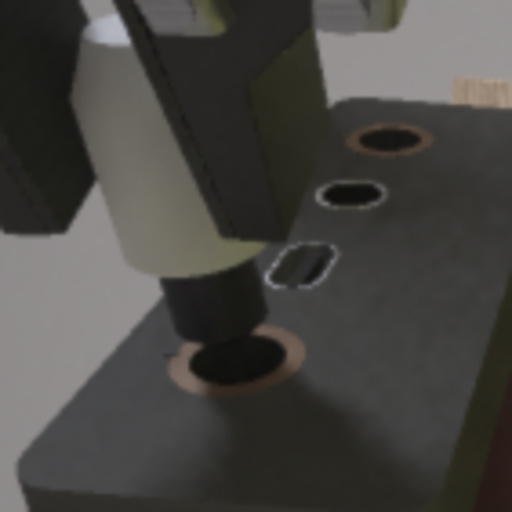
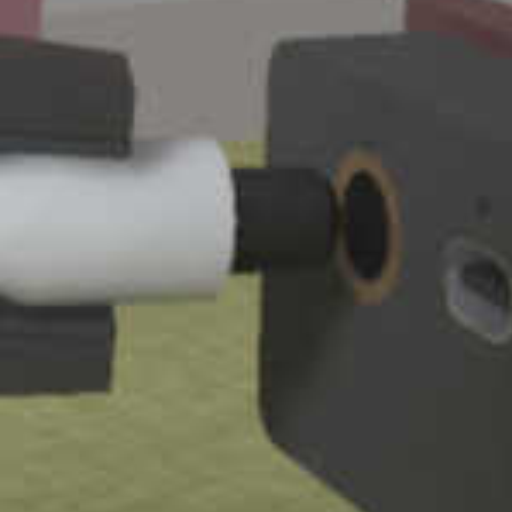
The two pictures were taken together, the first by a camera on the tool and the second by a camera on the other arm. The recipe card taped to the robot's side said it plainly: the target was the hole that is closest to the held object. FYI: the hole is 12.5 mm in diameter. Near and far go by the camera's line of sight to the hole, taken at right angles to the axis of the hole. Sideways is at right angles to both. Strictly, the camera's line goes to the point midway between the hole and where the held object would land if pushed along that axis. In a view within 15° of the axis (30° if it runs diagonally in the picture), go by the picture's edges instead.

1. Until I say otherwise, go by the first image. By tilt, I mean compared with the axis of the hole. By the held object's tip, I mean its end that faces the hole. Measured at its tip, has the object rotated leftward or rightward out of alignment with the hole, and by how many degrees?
Rightward, 5°
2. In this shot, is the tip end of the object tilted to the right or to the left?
It's tilted to the right.
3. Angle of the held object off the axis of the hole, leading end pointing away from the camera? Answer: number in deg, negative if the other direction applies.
2
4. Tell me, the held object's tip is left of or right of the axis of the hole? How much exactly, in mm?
left, 1.0 mm
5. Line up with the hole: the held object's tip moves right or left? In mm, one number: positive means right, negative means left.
1.0
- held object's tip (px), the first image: [224, 328]
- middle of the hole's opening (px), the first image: [238, 358]
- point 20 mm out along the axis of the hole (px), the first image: [216, 228]
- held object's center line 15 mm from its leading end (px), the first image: [197, 232]
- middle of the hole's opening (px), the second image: [365, 225]
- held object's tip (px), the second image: [325, 219]
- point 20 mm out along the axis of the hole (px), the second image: [200, 240]
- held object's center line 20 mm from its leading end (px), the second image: [154, 220]
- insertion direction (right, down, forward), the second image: [0.90, -0.02, 0.43]
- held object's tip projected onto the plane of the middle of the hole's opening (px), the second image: [365, 216]
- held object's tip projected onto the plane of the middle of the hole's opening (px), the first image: [229, 358]
